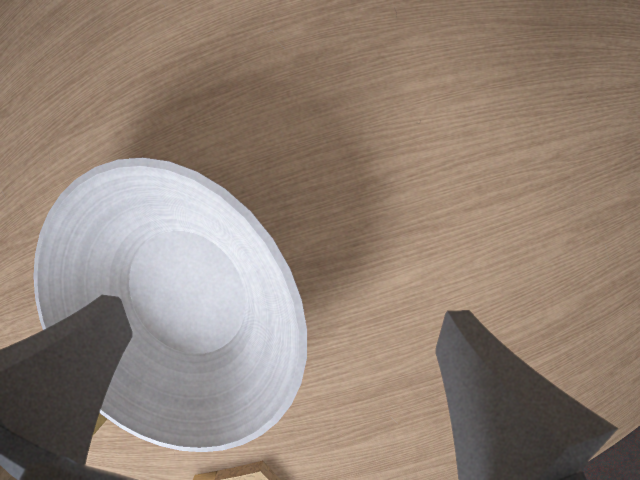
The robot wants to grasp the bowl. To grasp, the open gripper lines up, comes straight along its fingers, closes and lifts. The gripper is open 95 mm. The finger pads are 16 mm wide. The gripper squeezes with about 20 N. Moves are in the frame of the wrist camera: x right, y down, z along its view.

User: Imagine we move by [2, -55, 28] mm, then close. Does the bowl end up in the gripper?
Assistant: No

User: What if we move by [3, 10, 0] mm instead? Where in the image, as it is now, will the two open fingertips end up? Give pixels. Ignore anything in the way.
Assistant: [136, 345] and [446, 361]

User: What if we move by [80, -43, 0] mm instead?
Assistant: [388, 170] and [621, 194]
